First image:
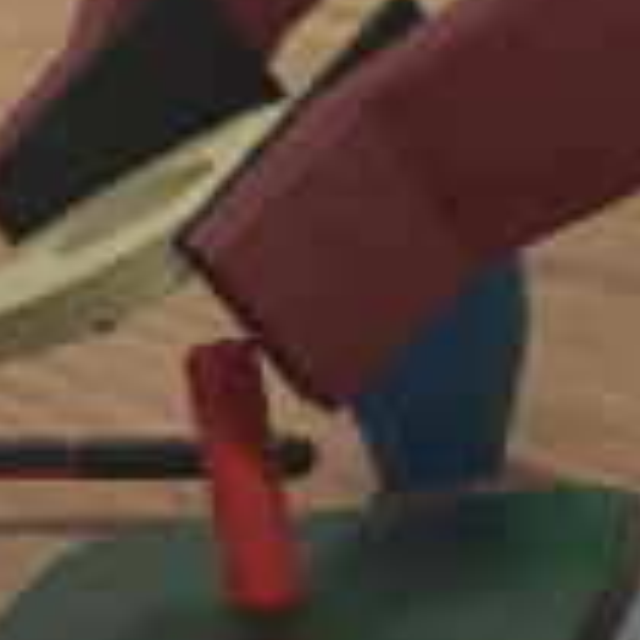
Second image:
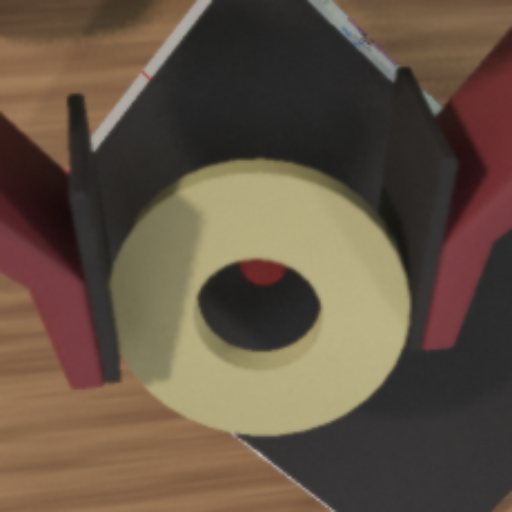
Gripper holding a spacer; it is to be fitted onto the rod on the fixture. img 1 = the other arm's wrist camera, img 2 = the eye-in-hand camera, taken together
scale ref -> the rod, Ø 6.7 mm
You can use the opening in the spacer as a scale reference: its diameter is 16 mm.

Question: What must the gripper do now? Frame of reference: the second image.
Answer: Tilt the spacer's tail end 7 deg to the right and 17 deg toward the top of the picture, pivoting on its leading end. Move the spacer 3.3 mm toward the top of the picture. Then guide it straight on.
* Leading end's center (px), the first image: [159, 253]
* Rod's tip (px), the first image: [218, 346]
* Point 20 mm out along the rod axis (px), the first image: [174, 115]
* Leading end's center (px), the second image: [259, 299]
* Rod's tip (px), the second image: [264, 261]
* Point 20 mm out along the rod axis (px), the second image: [277, 291]
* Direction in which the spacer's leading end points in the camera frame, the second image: [0.05, -0.58, 0.81]
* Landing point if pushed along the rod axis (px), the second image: [254, 285]
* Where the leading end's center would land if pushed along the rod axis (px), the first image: [179, 354]
